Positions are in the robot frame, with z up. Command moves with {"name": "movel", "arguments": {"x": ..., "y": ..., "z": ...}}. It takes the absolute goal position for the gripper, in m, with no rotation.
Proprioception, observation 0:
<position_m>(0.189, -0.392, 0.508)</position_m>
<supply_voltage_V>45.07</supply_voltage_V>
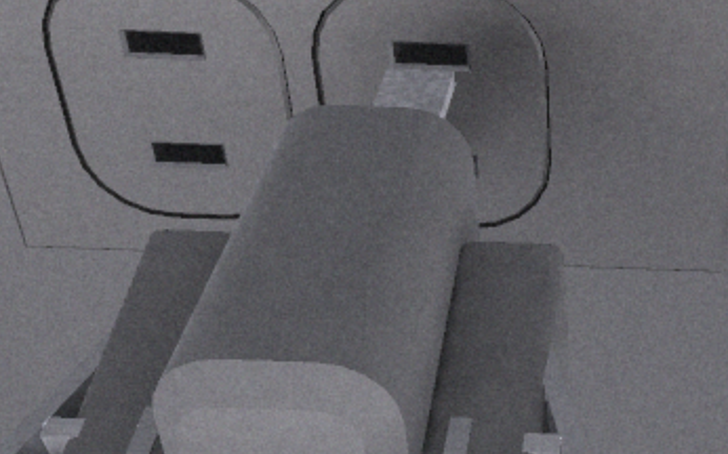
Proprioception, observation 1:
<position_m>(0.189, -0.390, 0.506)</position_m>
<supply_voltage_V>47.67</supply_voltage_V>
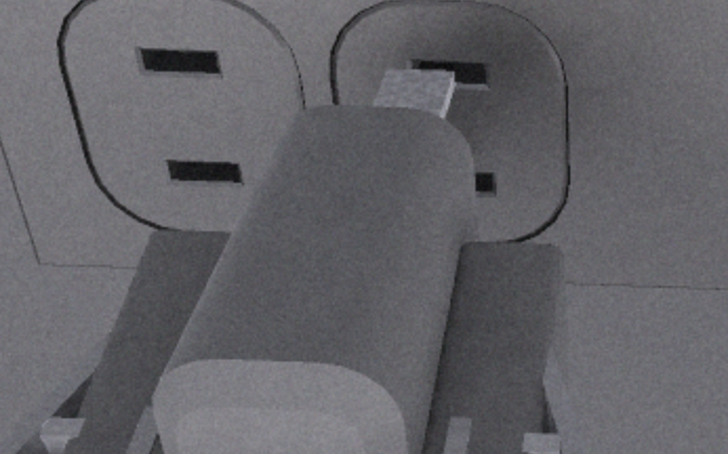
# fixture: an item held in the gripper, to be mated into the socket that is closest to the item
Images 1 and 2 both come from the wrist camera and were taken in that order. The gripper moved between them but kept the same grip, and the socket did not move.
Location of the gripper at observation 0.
(0.189, -0.392, 0.508)
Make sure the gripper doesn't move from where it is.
{"name": "movel", "arguments": {"x": 0.189, "y": -0.390, "z": 0.506}}
